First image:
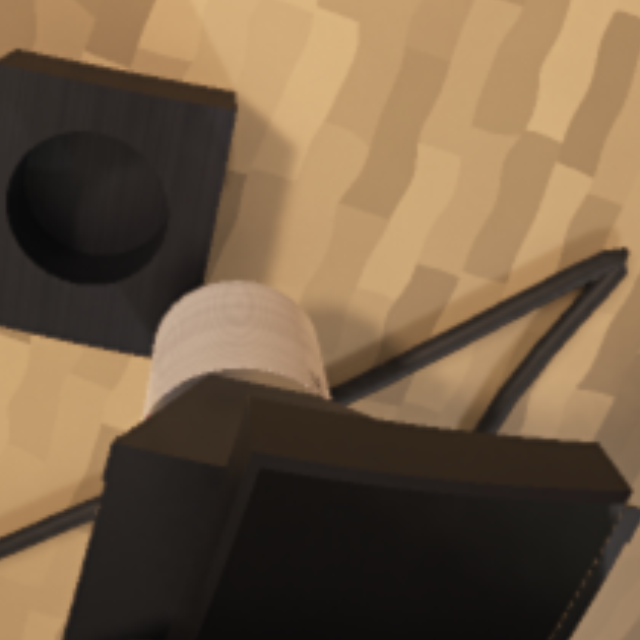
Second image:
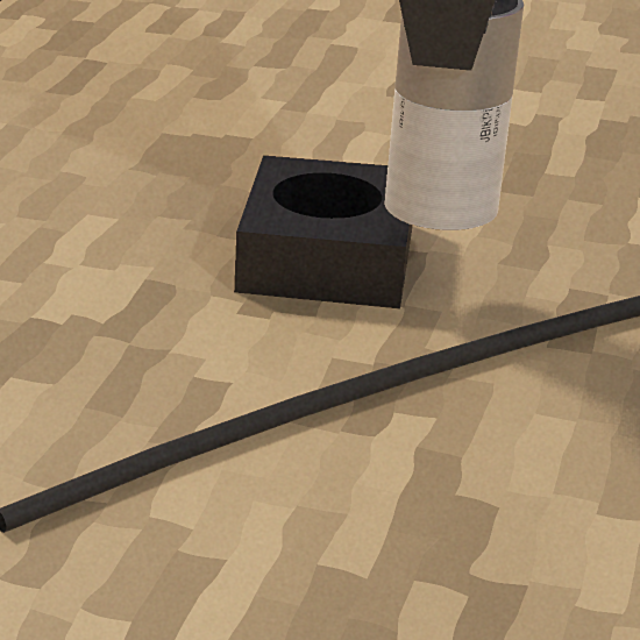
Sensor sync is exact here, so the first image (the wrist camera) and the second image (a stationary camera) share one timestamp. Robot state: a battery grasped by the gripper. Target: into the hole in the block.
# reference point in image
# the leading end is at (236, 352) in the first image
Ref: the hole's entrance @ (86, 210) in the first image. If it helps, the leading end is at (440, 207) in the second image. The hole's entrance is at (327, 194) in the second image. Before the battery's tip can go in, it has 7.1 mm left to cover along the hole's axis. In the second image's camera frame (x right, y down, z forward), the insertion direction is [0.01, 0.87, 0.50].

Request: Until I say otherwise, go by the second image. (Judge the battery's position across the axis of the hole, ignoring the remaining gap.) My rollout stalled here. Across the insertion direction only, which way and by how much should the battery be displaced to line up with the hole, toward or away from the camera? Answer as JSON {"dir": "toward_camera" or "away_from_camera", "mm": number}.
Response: {"dir": "away_from_camera", "mm": 18.2}
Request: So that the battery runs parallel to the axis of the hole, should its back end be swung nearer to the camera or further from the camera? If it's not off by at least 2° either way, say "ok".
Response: ok
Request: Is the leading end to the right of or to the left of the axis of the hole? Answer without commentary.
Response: right
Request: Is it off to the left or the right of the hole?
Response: right
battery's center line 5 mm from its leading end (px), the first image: (236, 366)
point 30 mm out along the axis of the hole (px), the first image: (50, 282)
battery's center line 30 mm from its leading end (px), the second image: (453, 85)
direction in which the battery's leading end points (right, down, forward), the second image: [0.01, 0.87, 0.49]
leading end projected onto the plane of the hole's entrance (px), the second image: (438, 235)
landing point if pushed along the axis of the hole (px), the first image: (235, 332)
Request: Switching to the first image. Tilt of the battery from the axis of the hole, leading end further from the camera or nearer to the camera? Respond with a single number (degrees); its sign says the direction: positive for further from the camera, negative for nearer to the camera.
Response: 0
